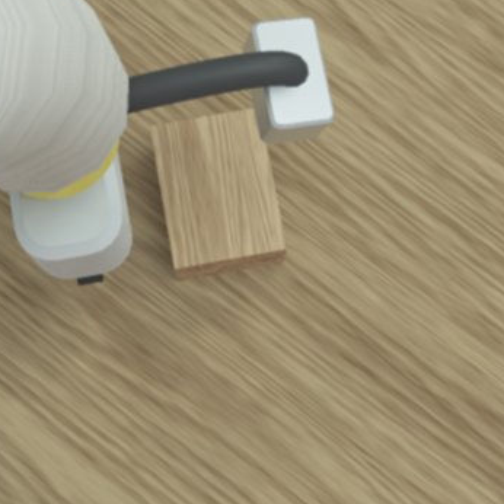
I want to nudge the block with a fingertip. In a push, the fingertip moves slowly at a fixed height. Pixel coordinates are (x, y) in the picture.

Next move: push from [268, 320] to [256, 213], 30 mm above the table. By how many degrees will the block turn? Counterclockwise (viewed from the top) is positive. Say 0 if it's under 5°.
12
